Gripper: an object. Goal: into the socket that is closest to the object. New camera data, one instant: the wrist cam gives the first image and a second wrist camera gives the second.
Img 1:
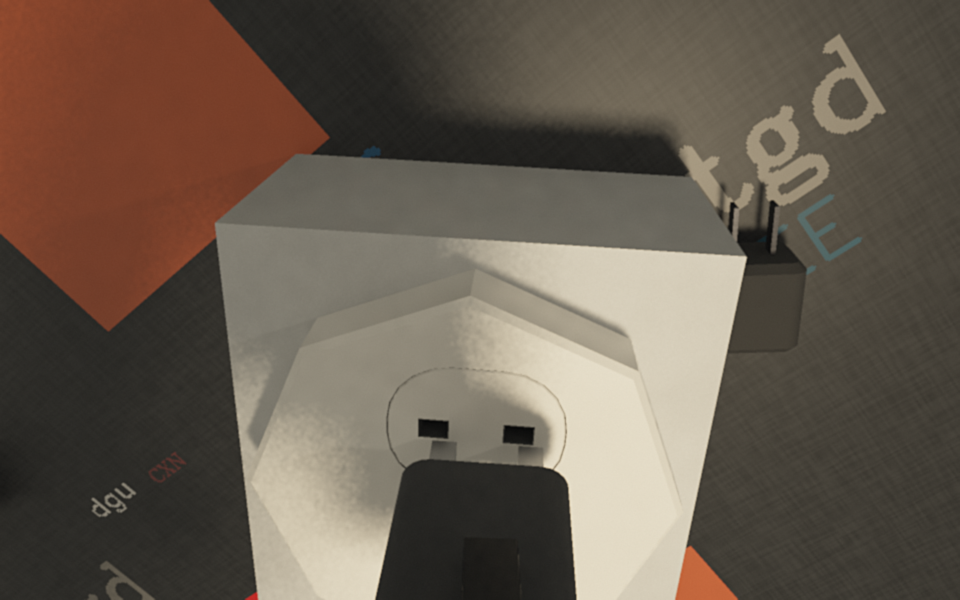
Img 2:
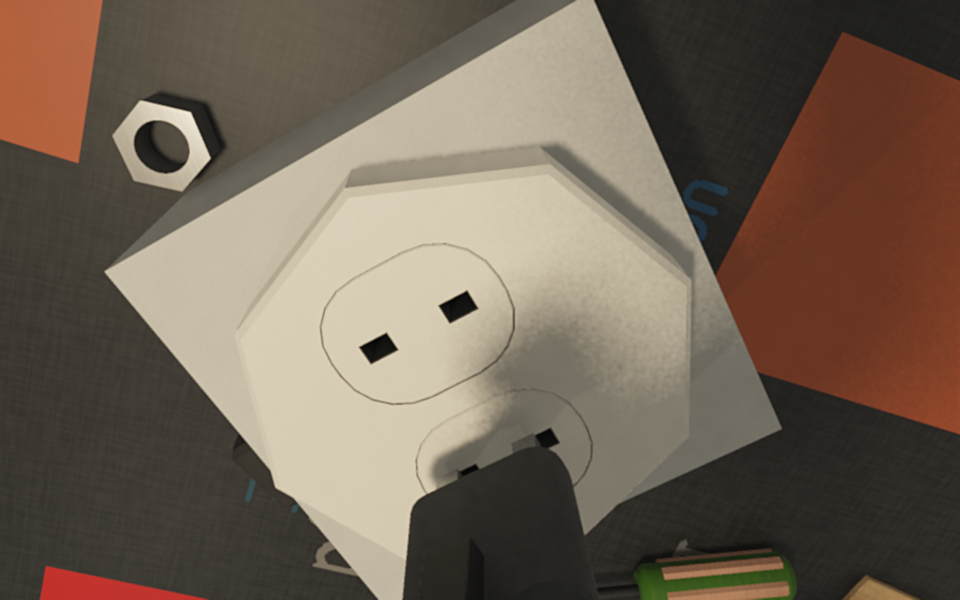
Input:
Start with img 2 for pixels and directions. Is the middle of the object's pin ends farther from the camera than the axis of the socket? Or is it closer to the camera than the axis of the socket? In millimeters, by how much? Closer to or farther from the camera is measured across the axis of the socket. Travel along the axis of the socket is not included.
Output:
2 mm closer
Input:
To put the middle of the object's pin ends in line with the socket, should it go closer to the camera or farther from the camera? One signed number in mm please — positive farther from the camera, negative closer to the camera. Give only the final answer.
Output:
2
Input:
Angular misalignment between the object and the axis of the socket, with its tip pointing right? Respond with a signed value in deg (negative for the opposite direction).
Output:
2
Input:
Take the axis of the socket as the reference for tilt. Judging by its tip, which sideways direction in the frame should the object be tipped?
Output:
Left
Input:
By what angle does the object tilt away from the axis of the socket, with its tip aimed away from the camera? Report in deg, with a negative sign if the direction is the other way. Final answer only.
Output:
2
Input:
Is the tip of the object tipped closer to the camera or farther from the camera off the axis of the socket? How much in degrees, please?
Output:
2° farther
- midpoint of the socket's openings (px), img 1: [475, 432]
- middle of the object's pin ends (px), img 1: [487, 448]
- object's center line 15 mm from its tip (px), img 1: [484, 489]
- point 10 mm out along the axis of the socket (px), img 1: [472, 455]
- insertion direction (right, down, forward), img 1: [0.07, -0.42, 0.90]
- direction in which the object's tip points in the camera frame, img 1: [0.05, -0.47, 0.88]
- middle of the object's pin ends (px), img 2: [487, 460]
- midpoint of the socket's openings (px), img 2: [504, 459]
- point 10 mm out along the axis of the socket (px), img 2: [508, 483]
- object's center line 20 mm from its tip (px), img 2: [491, 510]
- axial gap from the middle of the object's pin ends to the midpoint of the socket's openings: 2 mm
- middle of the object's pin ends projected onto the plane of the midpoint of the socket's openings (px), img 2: [487, 455]
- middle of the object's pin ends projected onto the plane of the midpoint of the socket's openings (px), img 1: [487, 443]
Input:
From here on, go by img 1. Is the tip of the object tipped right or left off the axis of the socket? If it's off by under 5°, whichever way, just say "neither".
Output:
neither
